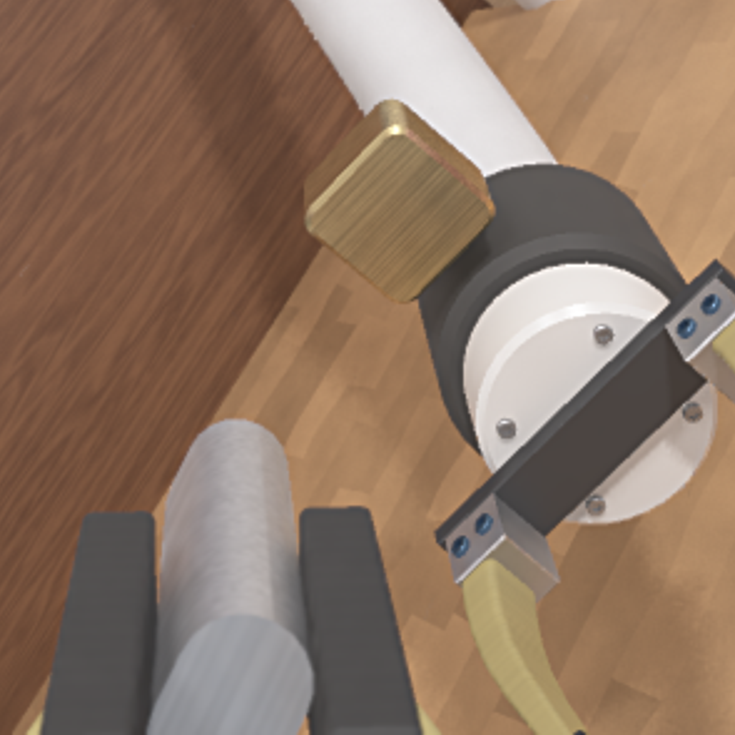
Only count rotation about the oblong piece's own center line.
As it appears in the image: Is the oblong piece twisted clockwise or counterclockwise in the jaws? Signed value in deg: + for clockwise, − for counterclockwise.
27

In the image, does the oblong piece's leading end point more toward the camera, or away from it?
Away

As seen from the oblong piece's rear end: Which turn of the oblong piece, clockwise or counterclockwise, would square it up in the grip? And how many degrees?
Counterclockwise, 27°
